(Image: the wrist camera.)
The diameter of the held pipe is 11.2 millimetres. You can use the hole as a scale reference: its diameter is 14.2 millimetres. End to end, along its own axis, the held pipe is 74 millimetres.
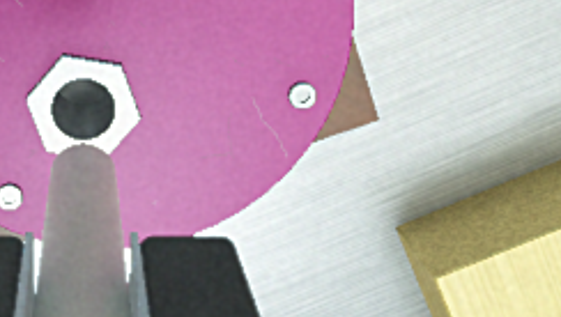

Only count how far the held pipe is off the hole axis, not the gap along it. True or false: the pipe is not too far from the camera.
True
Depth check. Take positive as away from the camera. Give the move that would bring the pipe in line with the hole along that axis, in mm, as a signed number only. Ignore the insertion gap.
+2.1
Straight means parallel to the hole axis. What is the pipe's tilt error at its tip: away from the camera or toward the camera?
The tip is off by 5° away from the camera.
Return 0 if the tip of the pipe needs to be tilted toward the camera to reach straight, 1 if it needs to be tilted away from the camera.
0
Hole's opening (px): (83, 109)
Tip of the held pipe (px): (83, 174)
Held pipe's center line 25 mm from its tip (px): (82, 222)
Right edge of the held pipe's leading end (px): (116, 174)
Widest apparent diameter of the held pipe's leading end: 66 px
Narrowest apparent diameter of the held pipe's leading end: 63 px
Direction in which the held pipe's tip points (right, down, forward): [0.00, -0.14, 0.99]
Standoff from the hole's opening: 45.4 mm
